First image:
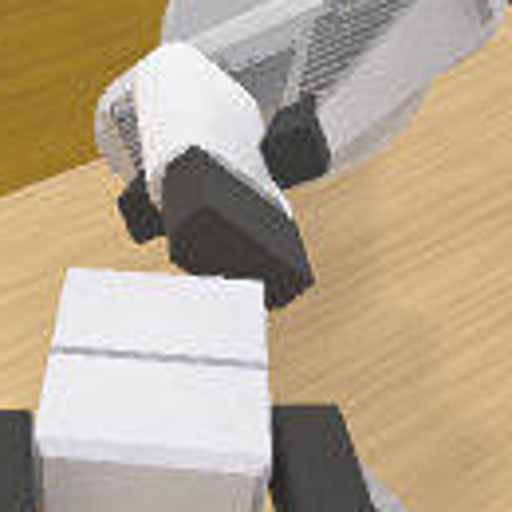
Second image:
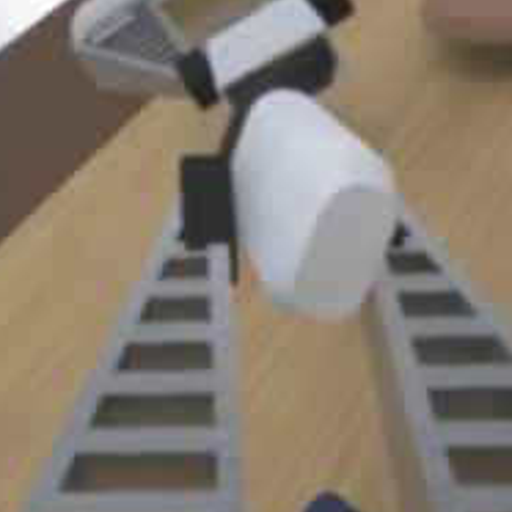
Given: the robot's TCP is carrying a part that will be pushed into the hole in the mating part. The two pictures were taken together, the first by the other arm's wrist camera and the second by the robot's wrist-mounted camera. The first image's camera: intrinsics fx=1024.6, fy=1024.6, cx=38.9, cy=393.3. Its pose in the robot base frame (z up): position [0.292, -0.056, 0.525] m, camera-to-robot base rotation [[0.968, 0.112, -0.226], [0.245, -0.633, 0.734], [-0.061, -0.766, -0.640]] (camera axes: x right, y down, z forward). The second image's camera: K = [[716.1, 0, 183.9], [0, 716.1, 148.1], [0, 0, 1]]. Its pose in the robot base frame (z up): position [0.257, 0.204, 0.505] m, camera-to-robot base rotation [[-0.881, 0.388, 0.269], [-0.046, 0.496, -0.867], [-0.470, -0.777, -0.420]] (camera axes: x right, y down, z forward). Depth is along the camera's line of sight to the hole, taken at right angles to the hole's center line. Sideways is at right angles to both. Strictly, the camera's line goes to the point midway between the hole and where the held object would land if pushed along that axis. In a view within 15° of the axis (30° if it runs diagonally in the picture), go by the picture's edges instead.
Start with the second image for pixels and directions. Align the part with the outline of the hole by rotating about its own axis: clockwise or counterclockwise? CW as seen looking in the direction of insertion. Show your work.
Across its tip, its midline runs from [232, 184] to [271, 78]
Matched to the hole, that would run from [202, 163] to [300, 101]
So it's rolled about 39° counterclockwise
Final answer: Clockwise
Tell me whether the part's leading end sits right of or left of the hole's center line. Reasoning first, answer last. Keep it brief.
Tip at [251, 132], hole at [285, 83]
Gap along the axis ≈ 13.4 mm
Pushed straight in, it lands at [243, 107]
Its miss has a component of 47.4 px left
Scale that way ≈ 4.61 px/mm
Offset = 47.4 / 4.61 = 10.3 mm
Final answer: Left
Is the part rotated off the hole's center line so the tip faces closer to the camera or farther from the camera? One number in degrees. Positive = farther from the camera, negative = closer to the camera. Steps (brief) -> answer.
If it were straight, the part would be seen about 26° from end-on
It's seen about 21° from end-on
Its rear end leans 26 - 21 = 5° closer to the camera, so its tip points farther from the camera
Final answer: 5
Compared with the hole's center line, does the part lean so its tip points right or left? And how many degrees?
8° left
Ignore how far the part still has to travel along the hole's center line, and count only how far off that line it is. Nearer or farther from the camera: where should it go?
nearer
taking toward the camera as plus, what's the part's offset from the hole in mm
-1.7 mm
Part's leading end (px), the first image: [235, 267]
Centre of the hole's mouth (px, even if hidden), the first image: [160, 315]
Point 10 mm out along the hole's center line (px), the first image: [164, 275]
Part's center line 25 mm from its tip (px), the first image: [213, 173]
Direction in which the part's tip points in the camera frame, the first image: [0.01, 0.71, -0.71]
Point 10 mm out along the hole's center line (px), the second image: [293, 100]
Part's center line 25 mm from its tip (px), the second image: [283, 175]
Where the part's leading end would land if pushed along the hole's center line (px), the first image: [236, 321]
